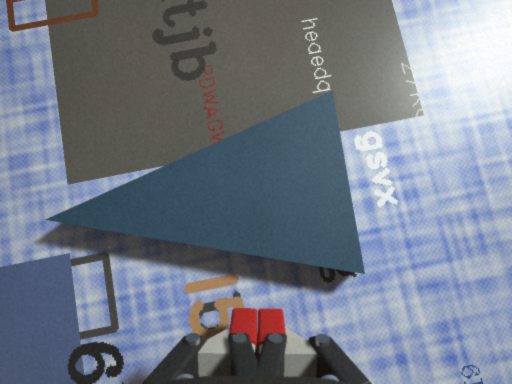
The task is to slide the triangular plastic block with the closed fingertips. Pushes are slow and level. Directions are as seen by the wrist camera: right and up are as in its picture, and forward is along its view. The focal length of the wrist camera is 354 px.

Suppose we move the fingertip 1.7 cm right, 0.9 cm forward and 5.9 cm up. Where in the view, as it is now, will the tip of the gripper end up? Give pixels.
[299, 181]

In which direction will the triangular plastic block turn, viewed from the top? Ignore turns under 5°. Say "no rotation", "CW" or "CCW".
CCW

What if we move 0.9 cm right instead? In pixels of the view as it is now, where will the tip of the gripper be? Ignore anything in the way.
[280, 334]

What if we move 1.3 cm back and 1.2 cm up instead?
[257, 315]
